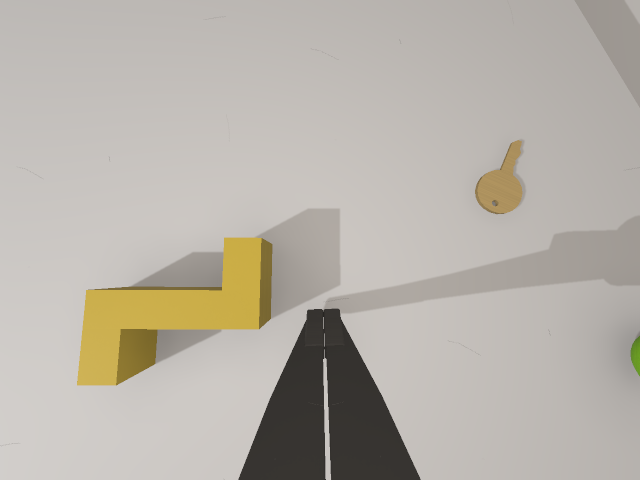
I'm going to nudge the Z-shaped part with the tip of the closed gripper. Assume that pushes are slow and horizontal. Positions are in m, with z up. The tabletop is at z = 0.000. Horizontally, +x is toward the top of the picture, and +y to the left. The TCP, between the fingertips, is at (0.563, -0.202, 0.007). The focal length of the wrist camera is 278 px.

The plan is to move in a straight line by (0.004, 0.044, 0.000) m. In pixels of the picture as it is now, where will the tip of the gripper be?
(248, 308)

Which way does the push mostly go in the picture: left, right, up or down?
left

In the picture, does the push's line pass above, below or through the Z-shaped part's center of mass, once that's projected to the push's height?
Through it

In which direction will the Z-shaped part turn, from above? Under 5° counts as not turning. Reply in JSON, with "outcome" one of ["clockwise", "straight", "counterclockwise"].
{"outcome": "straight"}
